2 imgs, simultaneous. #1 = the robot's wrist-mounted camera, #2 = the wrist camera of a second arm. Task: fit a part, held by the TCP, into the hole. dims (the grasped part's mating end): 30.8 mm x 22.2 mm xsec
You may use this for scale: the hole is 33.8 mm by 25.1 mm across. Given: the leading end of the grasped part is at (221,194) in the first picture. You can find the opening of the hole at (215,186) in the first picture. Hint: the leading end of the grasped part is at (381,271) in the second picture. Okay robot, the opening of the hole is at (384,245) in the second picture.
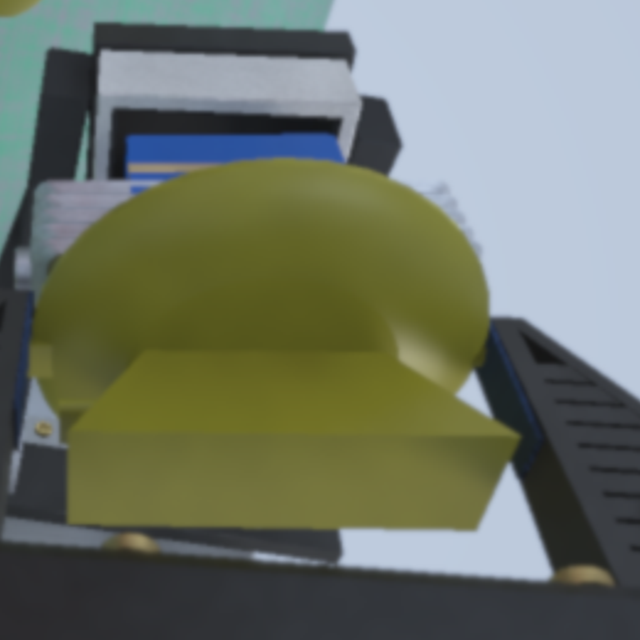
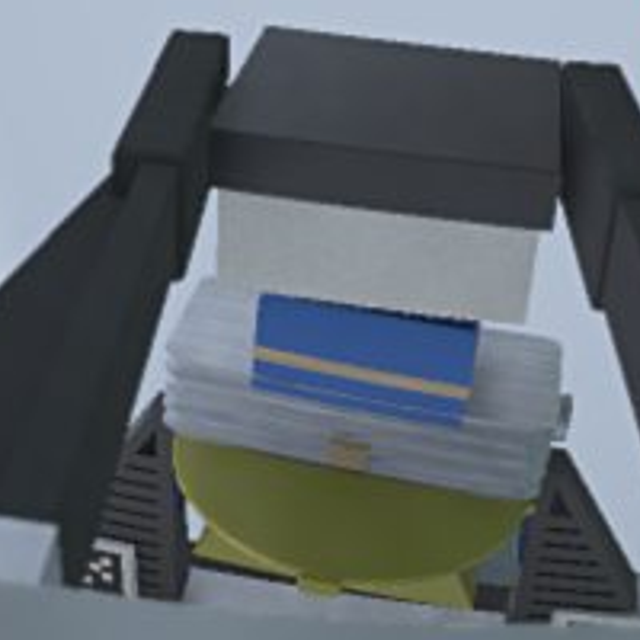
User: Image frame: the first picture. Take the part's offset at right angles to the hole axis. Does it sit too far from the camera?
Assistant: No.
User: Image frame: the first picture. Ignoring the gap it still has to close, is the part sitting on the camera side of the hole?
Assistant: Yes
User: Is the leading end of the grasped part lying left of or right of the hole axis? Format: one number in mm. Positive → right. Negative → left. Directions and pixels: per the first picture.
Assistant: 0.8
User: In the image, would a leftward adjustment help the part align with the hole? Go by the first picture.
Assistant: Yes
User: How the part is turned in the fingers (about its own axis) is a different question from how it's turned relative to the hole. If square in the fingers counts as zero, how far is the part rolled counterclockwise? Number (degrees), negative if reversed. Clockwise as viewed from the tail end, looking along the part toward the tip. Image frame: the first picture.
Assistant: 2
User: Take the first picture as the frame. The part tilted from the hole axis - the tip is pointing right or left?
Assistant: Left
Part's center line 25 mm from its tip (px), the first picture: (241,292)
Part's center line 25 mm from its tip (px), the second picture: (362,403)
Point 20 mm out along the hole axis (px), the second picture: (374,357)
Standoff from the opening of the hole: 6.2 mm
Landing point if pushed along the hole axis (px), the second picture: (384,236)
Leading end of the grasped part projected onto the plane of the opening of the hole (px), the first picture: (218,174)
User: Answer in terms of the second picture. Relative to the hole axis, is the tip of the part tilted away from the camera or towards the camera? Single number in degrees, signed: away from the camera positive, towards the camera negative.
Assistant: 0
